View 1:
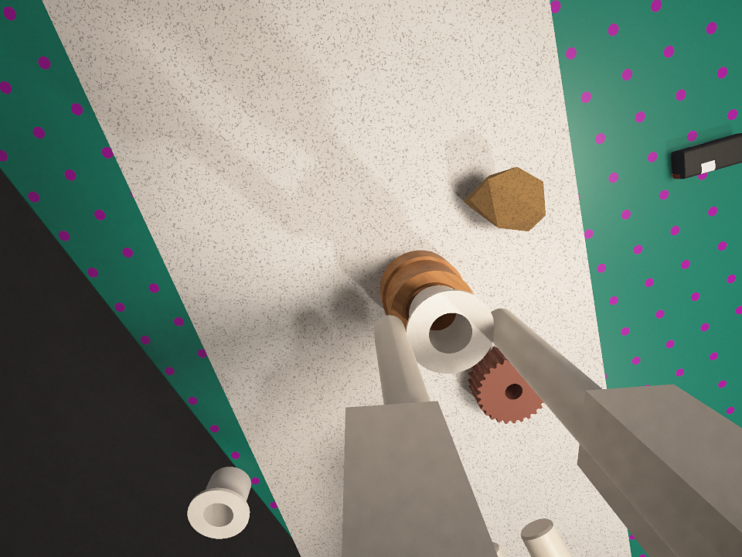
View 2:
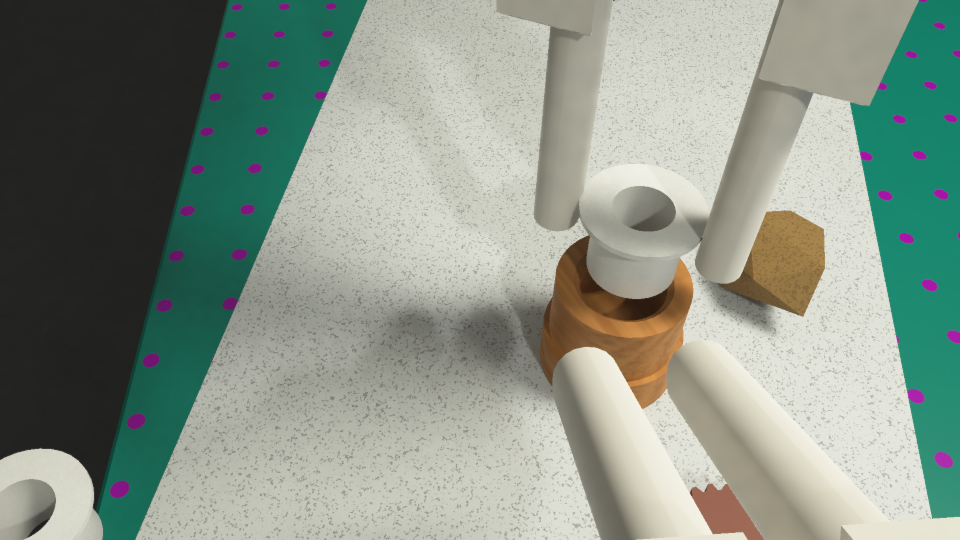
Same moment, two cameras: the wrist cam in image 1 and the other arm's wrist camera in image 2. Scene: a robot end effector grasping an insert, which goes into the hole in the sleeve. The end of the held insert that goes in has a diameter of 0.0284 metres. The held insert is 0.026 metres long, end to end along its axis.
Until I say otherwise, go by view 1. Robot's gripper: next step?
Move the insert 2 mm toward the bottom of the picture. Then push it straight in.
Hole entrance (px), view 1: (433, 313)
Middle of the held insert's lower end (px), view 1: (437, 312)
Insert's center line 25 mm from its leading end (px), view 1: (450, 333)
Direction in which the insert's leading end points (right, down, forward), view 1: [-0.05, -0.26, 0.96]
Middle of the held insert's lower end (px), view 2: (630, 263)
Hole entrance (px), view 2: (624, 281)
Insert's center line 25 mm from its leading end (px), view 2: (643, 209)
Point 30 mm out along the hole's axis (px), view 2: (639, 217)
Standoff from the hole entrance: 6 mm
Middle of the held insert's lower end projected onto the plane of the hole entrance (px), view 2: (627, 276)
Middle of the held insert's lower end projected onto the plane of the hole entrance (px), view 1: (434, 308)
